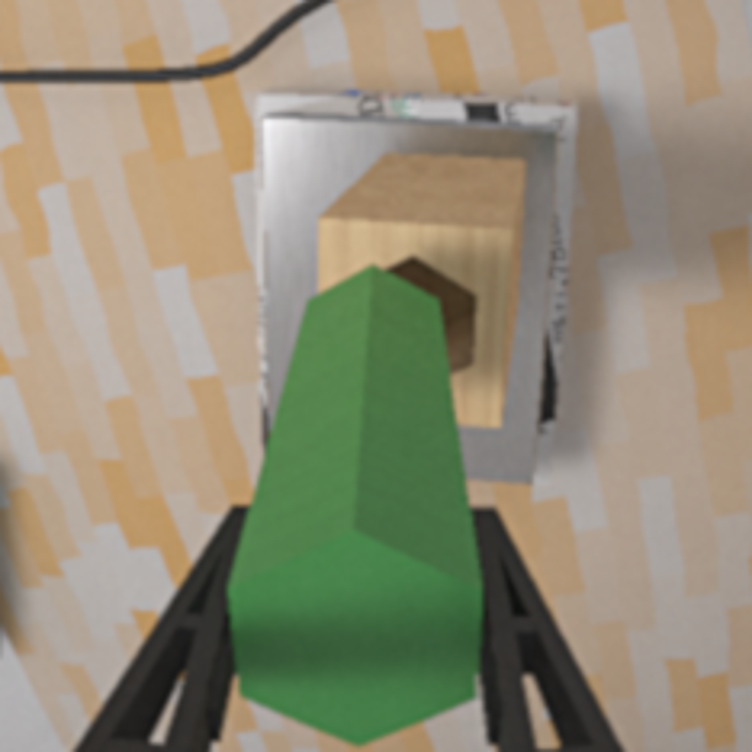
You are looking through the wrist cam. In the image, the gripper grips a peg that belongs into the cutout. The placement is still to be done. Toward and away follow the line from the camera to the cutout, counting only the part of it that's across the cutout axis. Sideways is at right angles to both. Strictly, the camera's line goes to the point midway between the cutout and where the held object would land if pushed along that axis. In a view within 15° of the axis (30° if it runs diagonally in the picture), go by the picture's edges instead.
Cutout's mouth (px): (411, 325)
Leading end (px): (373, 335)
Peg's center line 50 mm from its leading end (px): (366, 450)
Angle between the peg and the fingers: 0 deg
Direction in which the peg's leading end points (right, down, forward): [0.00, -0.21, 0.98]
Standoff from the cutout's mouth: 10.4 mm
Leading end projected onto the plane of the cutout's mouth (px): (382, 317)
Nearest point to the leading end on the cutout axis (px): (403, 344)
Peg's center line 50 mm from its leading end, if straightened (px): (309, 454)
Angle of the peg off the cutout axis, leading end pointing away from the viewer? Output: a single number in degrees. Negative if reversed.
5
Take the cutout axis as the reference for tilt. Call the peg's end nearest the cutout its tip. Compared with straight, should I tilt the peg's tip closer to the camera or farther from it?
Closer to the camera.
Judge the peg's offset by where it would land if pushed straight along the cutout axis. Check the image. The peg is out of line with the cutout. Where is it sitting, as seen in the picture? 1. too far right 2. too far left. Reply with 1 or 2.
2
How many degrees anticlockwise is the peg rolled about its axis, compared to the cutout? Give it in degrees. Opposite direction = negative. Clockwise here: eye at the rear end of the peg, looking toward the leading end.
1
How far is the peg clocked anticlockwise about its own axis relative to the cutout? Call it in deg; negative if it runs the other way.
1
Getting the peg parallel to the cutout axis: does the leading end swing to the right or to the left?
Right
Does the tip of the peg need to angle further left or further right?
Further right
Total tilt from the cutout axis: 10 deg
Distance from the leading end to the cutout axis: 6.1 mm
